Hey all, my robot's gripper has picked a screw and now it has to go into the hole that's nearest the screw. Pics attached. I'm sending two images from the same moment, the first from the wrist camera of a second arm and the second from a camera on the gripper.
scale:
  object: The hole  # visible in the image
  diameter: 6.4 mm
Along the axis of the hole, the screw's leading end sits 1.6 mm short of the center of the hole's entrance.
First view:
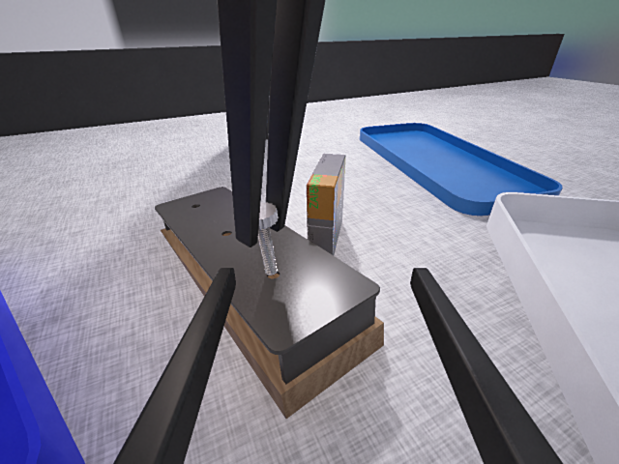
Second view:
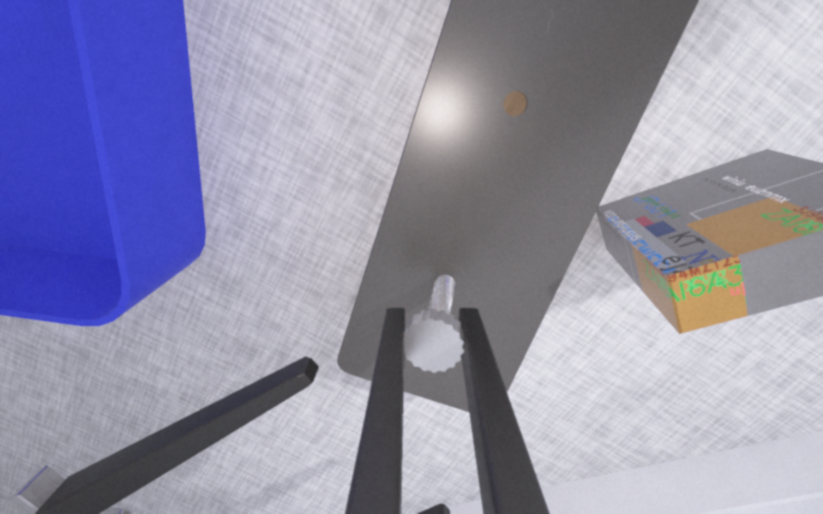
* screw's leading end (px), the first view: (271, 271)
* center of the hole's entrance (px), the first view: (273, 274)
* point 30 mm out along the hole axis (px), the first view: (265, 220)
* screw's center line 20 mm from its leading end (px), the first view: (265, 238)
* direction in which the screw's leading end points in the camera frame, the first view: [0.08, 0.82, 0.57]
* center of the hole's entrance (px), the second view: (444, 284)
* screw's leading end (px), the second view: (444, 283)
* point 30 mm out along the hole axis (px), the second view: (446, 331)
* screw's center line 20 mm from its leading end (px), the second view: (438, 315)
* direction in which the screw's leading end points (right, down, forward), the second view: [0.15, -0.36, 0.92]
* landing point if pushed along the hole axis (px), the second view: (444, 281)
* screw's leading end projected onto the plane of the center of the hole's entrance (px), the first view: (271, 274)

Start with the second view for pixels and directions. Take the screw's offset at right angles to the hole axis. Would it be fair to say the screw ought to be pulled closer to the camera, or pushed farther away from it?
pushed

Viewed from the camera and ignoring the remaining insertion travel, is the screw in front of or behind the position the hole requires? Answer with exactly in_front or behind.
in_front

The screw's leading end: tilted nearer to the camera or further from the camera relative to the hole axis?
nearer
